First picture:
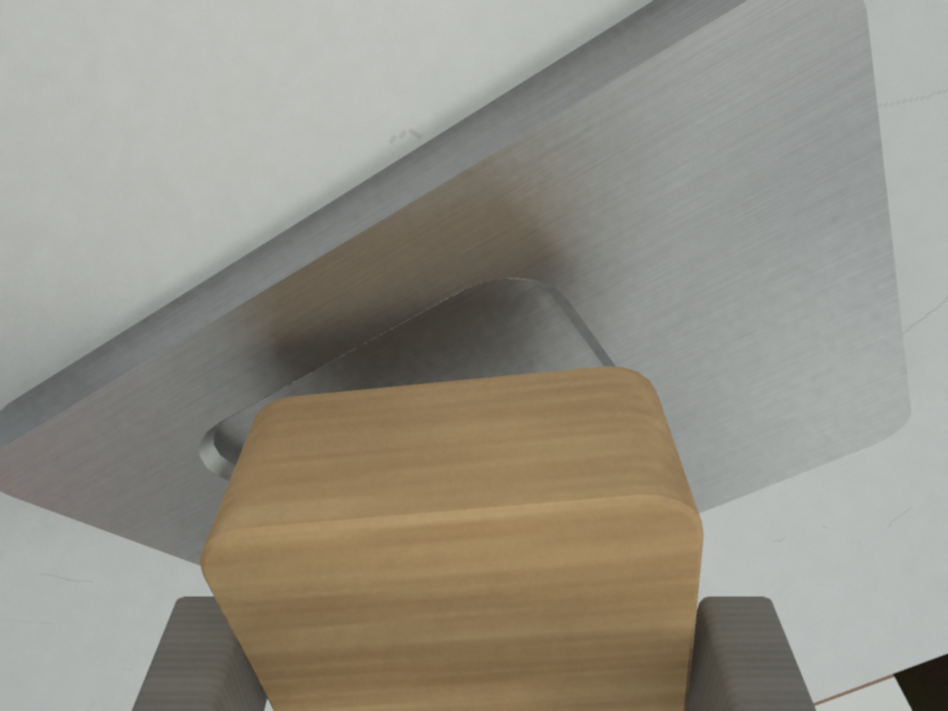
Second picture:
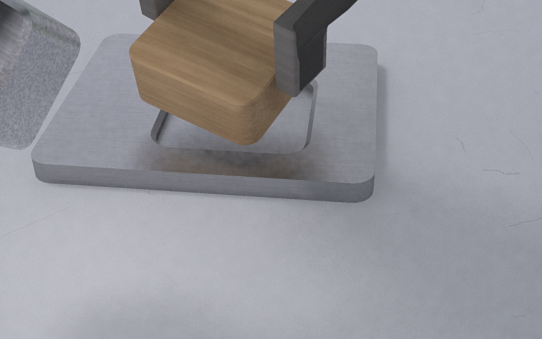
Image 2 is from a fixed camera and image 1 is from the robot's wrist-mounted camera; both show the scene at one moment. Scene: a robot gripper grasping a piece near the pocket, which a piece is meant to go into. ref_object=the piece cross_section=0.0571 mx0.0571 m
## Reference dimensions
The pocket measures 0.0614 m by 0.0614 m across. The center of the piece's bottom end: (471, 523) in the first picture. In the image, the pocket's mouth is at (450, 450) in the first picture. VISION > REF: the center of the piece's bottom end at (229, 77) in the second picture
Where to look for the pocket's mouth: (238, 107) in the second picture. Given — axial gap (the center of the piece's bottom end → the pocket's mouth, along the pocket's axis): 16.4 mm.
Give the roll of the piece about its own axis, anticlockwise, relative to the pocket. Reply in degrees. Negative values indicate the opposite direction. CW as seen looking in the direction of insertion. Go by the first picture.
-24
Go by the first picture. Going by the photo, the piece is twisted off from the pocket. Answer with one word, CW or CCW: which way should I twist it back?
CCW
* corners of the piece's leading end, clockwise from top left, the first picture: (246, 401), (653, 362), (646, 617), (338, 639)
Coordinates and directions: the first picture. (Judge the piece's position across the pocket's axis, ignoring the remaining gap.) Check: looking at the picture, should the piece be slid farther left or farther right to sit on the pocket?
Farther left
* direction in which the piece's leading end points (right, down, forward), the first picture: [0.00, -0.57, 0.82]
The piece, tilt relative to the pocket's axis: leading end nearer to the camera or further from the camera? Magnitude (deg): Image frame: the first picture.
further, 16 degrees
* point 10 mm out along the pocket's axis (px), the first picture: (459, 500)
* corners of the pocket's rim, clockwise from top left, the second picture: (182, 69), (315, 76), (303, 152), (150, 143)
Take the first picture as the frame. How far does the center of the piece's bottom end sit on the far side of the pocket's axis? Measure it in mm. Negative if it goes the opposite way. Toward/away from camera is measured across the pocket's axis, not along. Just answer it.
-3.9
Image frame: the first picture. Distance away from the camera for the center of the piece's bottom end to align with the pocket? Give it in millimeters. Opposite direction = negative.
+3.9
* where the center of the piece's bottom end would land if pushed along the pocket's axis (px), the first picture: (455, 437)
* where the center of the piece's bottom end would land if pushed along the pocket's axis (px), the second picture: (230, 110)
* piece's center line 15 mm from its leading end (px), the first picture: (470, 604)
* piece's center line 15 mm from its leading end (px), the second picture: (226, 51)
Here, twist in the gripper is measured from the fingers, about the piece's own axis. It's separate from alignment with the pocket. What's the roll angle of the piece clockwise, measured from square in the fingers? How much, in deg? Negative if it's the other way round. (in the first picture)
-7
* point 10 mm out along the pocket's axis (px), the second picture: (237, 87)
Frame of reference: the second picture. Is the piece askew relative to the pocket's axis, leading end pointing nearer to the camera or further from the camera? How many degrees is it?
further, 18 degrees
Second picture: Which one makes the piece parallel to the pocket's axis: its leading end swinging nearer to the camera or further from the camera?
nearer
